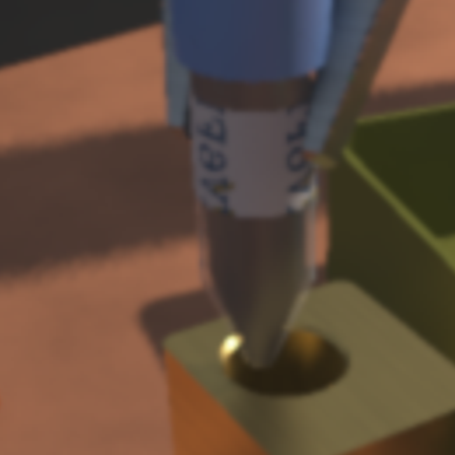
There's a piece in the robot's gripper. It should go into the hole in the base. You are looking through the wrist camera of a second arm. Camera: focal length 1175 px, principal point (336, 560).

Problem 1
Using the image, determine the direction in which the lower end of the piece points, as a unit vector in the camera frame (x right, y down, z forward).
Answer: [-0.02, 0.72, 0.69]
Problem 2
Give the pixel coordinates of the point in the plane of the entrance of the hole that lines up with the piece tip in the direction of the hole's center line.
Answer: (260, 363)
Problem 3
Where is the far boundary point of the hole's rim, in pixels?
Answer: (284, 325)
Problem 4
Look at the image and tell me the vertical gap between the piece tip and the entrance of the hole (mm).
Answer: 1.0 mm
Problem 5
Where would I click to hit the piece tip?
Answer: (260, 360)
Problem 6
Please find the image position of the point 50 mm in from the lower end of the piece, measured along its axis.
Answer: (254, 141)
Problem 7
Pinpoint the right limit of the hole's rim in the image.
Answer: (345, 358)
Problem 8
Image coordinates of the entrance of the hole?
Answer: (285, 358)
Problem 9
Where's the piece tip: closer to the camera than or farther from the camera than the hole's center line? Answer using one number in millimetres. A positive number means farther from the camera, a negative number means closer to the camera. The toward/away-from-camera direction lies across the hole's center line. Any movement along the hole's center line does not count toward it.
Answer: -1.9
